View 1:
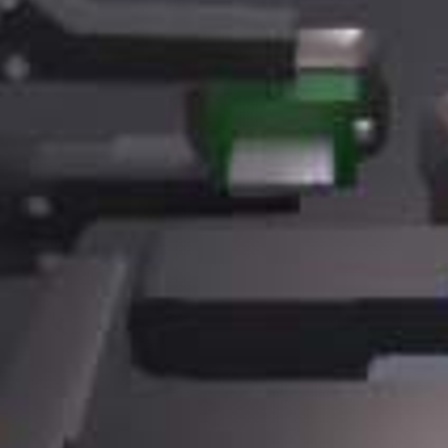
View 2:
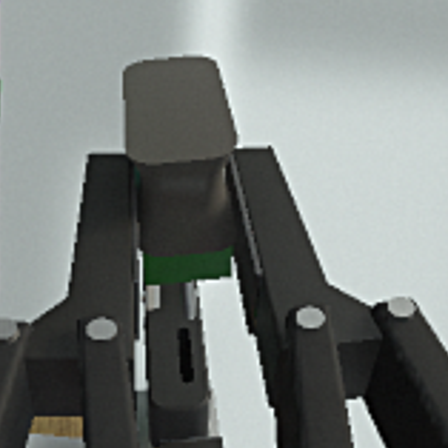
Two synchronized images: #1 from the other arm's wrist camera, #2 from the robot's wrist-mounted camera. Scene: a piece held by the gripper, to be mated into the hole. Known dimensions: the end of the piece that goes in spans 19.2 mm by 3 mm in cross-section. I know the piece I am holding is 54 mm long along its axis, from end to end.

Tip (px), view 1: (279, 188)
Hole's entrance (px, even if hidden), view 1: (256, 253)
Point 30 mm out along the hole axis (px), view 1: (266, 164)
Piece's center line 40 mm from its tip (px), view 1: (287, 99)
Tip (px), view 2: (186, 293)
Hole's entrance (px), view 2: (185, 354)
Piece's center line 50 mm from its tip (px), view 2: (176, 121)
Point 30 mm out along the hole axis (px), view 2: (186, 272)
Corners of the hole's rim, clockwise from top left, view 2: (176, 328), (189, 327), (194, 382), (181, 383)
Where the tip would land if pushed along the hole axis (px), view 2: (186, 346)
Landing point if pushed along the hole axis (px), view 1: (273, 251)
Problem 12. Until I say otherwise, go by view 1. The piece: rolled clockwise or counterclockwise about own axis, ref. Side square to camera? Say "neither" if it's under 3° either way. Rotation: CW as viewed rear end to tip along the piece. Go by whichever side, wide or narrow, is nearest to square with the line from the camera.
Clockwise
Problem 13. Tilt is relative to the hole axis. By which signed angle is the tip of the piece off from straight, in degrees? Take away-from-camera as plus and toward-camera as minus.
-2.2°
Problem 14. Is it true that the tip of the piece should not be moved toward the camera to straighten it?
Yes
